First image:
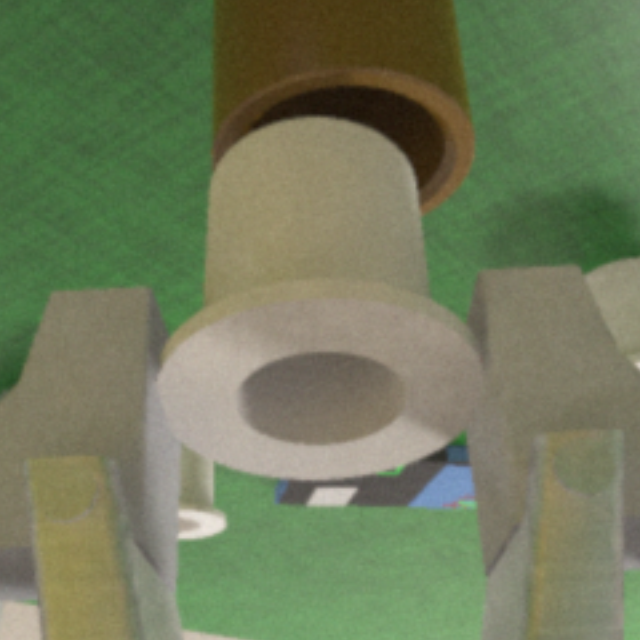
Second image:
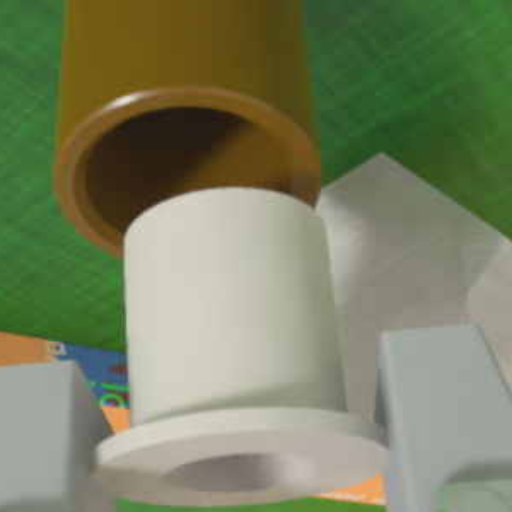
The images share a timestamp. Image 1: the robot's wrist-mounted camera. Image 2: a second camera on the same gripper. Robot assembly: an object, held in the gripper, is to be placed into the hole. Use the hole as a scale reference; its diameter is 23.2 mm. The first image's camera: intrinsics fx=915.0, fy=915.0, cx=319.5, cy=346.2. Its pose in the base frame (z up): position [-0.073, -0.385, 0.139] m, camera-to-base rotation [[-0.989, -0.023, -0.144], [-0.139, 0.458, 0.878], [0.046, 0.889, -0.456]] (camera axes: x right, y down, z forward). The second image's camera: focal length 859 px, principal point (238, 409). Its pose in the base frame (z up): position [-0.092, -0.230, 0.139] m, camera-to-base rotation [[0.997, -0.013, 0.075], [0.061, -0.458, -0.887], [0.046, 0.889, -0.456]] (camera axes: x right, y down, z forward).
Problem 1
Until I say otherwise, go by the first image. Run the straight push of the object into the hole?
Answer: No. Swing the object's rear end 9 degrees away from the viewer, pivoting on its leading end. Shift the object 3.6 mm to the right and 2.1 mm away from the viewer. Then slide it straight in.
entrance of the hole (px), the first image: (343, 165)
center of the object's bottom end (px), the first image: (313, 199)
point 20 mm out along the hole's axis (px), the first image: (354, 321)
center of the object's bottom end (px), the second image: (225, 244)
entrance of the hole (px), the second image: (189, 194)
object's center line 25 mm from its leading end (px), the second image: (241, 465)
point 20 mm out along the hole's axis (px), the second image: (193, 348)
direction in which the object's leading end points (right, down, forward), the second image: [-0.07, -0.95, 0.31]
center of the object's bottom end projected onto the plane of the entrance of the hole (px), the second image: (223, 202)
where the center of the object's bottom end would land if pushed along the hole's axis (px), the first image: (310, 155)
